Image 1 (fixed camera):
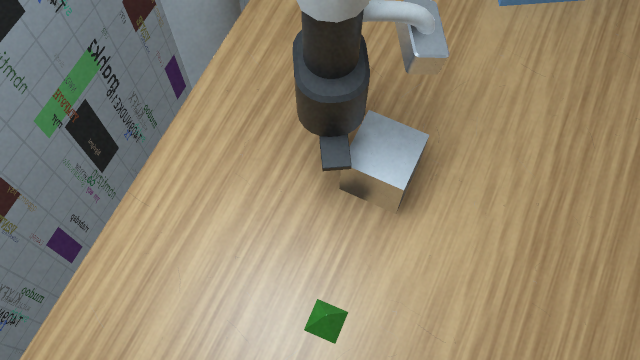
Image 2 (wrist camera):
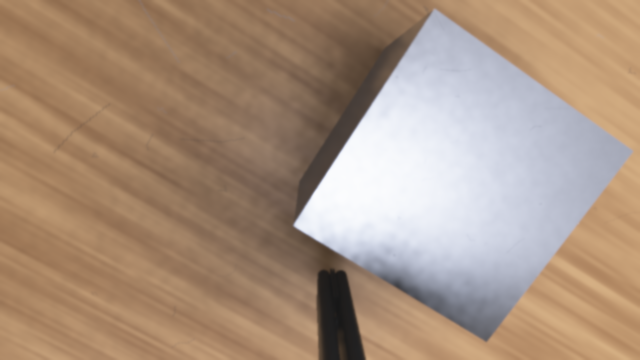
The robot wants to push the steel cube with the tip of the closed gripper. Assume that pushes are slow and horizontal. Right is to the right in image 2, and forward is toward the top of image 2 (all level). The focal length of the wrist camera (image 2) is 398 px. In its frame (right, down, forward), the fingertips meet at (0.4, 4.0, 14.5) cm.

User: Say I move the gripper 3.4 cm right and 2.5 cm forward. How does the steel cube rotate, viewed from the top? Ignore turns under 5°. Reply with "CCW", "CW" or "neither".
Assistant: CCW
